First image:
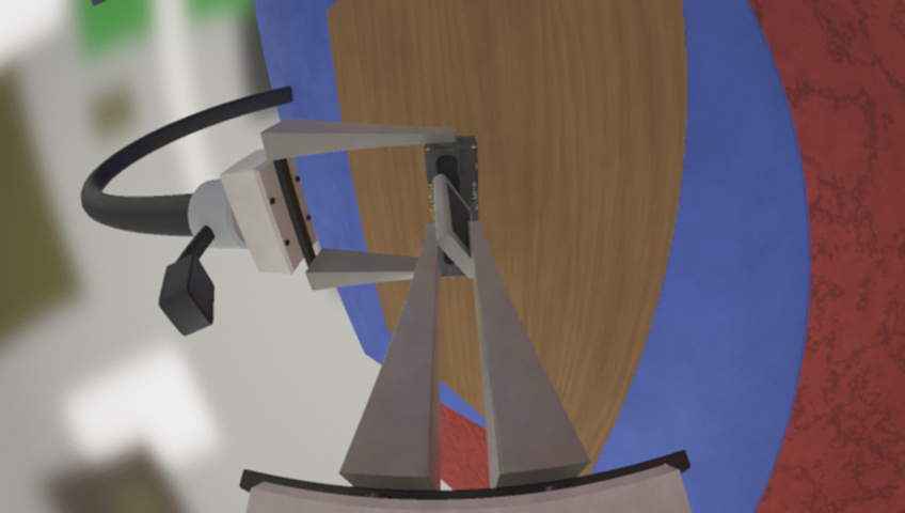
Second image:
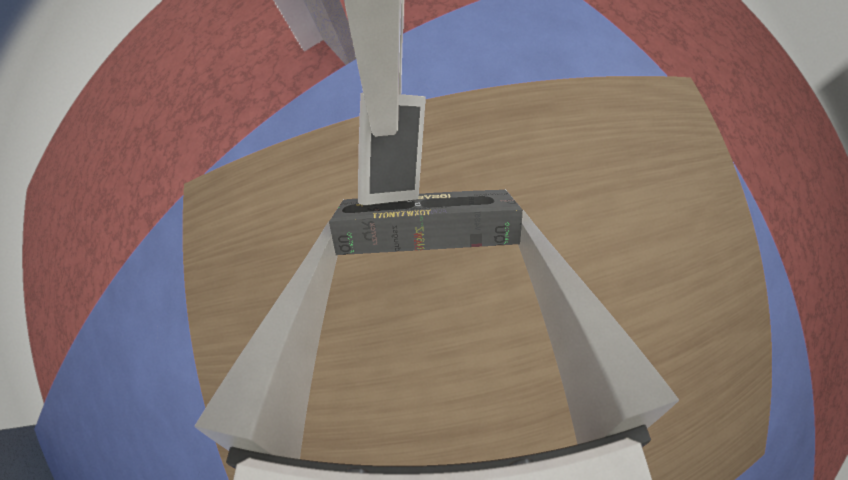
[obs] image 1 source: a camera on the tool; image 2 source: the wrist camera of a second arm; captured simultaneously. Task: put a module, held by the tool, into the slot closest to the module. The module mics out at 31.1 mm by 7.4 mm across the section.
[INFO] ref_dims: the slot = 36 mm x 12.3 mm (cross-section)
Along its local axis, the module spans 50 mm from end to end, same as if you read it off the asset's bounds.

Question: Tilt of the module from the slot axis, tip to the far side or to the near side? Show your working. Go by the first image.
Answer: Tip at (451, 195)
50 mm back along its center line: (460, 257)
If it were straight, that would be at (454, 246)
The difference has a component of 12.3 px to the far side
At about 1.85 px/mm, that's 12.3 / 1.85 = 6.6 mm
Its tail end leans asin(6.6 / 50) = 8° that way, so its tip points to the near side
So: near side

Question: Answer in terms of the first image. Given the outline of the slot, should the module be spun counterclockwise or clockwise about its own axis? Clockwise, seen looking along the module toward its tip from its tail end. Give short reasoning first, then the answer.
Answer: Across its tip, its midline runs from (446, 198) to (457, 191)
Matched to the slot, that would run from (445, 195) to (458, 194)
So it's rolled about 30° counterclockwise
So: clockwise

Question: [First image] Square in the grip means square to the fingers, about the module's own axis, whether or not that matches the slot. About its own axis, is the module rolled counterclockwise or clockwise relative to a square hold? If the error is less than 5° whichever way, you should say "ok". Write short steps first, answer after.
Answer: Across its tip, its midline runs from (446, 198) to (457, 191)
Square in the fingers, that would run from (445, 195) to (458, 194)
So it's rolled about 30° counterclockwise
So: counterclockwise

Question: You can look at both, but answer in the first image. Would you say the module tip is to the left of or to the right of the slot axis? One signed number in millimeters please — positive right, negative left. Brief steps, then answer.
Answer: Tip at (451, 195), slot at (448, 185)
Gap along the axis ≈ 2.3 mm
Pushed straight in, it lands at (451, 193)
Its miss has a component of 3.1 px right
Scale that way ≈ 1.79 px/mm
Offset = 3.1 / 1.79 = 1.7 mm
So: 1.7

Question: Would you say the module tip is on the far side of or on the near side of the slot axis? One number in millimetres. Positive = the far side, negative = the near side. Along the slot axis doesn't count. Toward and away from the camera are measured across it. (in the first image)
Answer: 5.3

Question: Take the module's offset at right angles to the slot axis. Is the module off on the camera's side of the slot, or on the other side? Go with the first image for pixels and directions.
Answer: the other side

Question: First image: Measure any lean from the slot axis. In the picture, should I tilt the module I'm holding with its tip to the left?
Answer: No

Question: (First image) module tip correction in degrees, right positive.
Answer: 3
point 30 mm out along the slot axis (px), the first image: (449, 210)
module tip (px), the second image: (389, 199)
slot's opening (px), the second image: (378, 206)
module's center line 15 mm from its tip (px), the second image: (390, 169)
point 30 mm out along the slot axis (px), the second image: (371, 145)
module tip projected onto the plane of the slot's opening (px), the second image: (389, 204)
